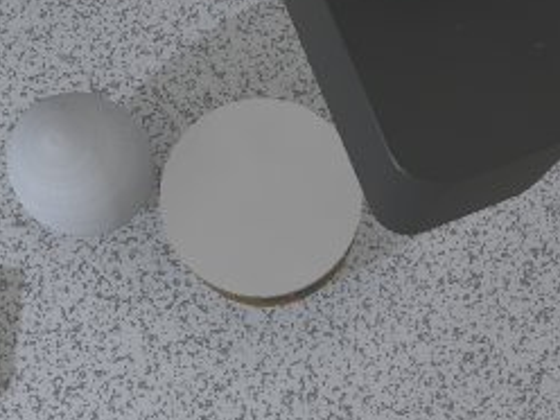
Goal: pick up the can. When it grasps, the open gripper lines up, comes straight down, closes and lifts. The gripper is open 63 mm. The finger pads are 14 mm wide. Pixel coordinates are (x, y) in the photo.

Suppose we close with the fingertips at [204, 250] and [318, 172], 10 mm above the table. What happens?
A finger hits the can on the way in.
